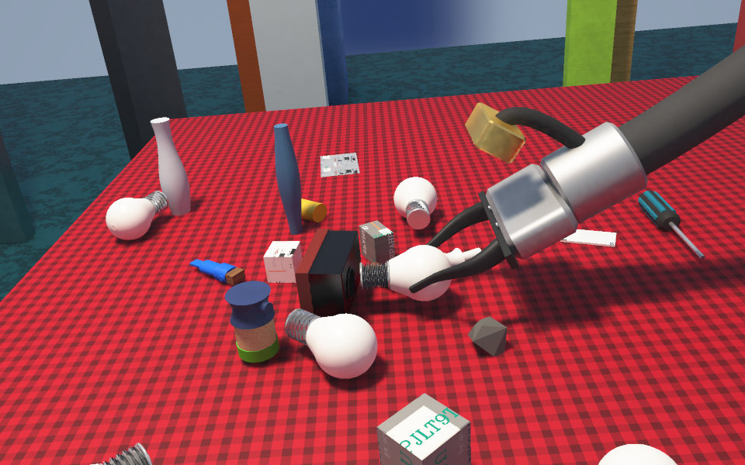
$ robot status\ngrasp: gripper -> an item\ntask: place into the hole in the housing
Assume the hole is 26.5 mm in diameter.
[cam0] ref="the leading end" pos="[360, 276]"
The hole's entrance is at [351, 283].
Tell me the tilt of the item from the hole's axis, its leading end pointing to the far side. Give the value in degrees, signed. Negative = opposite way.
-9

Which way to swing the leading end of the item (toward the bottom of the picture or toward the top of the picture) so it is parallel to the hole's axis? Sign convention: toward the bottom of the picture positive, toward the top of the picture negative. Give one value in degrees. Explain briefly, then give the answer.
Leading end at [360, 276]
50 mm back along its center line: [416, 273]
If it were straight, that would be at [416, 277]
The difference has a component of 3.8 px toward the top of the picture
At about 1.14 px/mm, that's 3.8 / 1.14 = 3.3 mm
Its back end leans asin(3.3 / 50) = 4° that way, so its leading end points toward the bottom of the picture
Answer: -4

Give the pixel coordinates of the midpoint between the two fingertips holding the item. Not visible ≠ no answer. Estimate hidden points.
[408, 275]

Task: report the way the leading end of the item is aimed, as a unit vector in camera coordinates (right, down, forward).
[-1.00, 0.06, 0.01]

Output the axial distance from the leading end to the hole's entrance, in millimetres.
4.8 mm

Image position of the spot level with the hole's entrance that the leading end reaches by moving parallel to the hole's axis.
[355, 276]

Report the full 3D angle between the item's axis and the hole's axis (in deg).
10°
